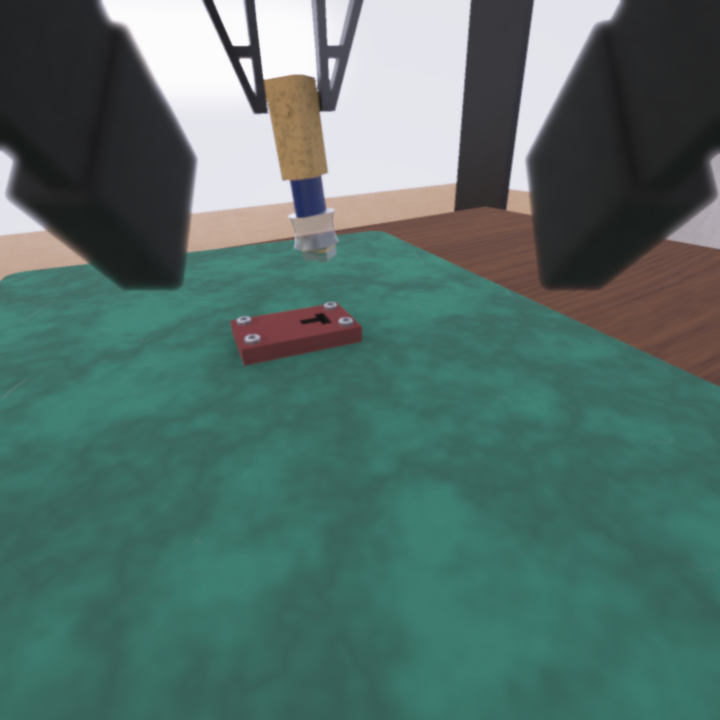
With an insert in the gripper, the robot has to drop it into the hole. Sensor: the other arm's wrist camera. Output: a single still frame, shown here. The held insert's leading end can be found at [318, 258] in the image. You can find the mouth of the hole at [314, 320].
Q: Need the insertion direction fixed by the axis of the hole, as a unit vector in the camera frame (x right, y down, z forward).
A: [0.02, 0.88, 0.47]
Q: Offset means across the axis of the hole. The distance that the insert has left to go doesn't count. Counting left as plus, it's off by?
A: -3.9 mm
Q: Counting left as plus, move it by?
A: 3.9 mm
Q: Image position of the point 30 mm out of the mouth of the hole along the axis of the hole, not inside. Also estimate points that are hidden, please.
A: [309, 255]
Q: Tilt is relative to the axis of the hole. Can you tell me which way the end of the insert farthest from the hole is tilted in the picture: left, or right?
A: Left
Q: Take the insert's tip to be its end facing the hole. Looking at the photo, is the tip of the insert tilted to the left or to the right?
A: To the right.
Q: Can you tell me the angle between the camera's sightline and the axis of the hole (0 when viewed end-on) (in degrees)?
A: 67
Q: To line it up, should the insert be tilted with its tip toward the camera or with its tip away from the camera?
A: Tilt it 3° with its tip away from the camera.
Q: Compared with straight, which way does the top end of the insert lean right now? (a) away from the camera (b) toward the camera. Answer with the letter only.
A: a
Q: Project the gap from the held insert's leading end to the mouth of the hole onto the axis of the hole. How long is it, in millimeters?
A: 28.8 mm
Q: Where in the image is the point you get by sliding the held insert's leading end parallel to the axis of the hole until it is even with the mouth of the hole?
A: [323, 320]
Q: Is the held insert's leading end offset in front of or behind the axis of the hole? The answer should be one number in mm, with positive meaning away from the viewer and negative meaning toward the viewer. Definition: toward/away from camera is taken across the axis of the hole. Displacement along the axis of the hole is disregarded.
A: -1.5
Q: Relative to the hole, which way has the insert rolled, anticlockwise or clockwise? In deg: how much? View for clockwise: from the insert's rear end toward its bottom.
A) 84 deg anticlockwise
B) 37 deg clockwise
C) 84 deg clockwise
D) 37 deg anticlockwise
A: B
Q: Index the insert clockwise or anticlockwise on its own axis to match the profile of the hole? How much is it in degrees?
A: 37 deg anticlockwise
